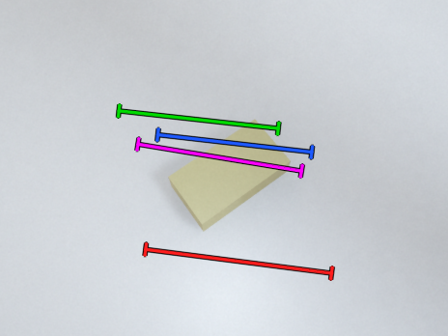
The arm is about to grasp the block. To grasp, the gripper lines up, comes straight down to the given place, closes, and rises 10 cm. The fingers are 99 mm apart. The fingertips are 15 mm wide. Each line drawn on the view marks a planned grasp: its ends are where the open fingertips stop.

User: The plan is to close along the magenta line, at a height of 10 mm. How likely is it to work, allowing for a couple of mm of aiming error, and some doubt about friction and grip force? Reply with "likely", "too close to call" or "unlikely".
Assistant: likely
